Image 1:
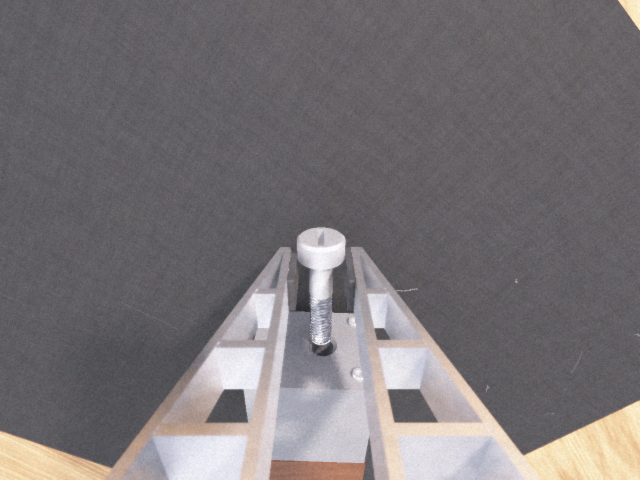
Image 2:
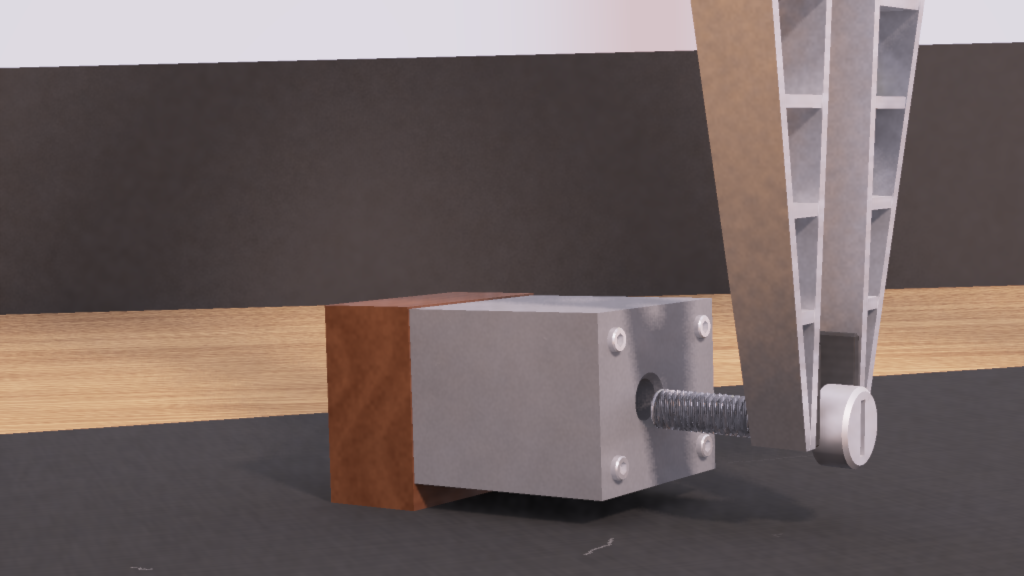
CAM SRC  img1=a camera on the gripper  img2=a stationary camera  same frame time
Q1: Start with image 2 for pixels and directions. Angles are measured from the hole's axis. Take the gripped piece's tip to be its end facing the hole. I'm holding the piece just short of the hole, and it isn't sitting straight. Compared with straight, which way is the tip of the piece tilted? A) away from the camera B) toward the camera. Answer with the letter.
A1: B
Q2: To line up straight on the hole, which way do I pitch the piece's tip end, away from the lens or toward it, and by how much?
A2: Away from the lens, 2°
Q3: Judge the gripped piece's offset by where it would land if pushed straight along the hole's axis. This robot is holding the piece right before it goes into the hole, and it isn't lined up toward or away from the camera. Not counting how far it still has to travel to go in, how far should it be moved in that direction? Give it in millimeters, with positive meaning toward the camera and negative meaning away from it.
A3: +0.9 mm
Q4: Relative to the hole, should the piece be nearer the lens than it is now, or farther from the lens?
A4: Nearer
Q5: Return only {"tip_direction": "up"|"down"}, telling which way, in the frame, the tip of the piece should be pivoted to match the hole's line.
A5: {"tip_direction": "down"}
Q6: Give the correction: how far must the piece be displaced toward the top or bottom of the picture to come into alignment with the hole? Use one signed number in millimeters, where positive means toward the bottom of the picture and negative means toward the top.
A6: -1.6 mm
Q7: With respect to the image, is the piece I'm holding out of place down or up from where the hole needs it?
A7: down
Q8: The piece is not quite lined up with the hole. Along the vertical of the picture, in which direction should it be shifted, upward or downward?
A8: Upward
